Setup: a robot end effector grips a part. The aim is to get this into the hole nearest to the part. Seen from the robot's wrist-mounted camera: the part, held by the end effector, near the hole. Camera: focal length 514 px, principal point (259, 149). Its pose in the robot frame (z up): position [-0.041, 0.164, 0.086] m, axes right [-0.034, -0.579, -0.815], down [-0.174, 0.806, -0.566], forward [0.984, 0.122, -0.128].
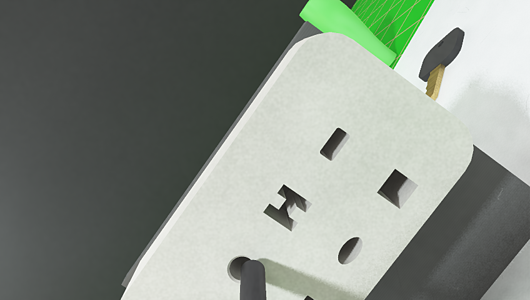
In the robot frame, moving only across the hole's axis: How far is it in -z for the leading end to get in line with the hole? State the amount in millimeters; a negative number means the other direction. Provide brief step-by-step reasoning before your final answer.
Move right ≈ -2.2 mm, along [0.00, -0.60, -0.80]
Move away from the camera ≈ 0.6 mm, along [0.00, 0.80, -0.60]
z: -2.2 × -0.8 + 0.6 × -0.6 = 1.4 mm
Final answer: -1.4

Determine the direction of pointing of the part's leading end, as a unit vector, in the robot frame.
[0.99, -0.11, 0.06]

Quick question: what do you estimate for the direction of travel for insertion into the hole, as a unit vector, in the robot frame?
[1.00, 0.00, 0.00]

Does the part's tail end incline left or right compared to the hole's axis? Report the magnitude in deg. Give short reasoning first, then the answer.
Leading end at (252, 269)
10 mm back along its center line: (253, 296)
If it were straight, that would be at (254, 290)
The difference has a component of 1.1 px left
At about 5.33 px/mm, that's 1.1 / 5.33 = 0.2 mm
Its tail end leans asin(0.2 / 10) = 1° that way, so its leading end points right
Final answer: 1 degree left

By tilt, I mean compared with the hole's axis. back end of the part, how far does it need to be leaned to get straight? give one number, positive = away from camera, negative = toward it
-7°

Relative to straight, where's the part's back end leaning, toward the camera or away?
It's leaning away from the camera.

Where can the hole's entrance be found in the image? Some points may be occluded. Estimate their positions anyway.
(242, 269)

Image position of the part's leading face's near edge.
(252, 260)

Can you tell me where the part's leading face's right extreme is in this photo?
(262, 269)

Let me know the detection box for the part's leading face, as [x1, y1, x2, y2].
[243, 260, 262, 277]

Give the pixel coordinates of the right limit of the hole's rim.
(255, 269)

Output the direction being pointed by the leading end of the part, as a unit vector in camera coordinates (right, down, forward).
[-0.02, -0.29, 0.96]

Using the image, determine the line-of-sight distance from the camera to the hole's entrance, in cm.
11.1 cm

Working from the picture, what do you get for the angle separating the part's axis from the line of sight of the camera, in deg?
30

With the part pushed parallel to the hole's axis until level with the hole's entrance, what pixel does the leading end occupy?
(252, 266)

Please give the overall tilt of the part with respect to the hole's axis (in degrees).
7
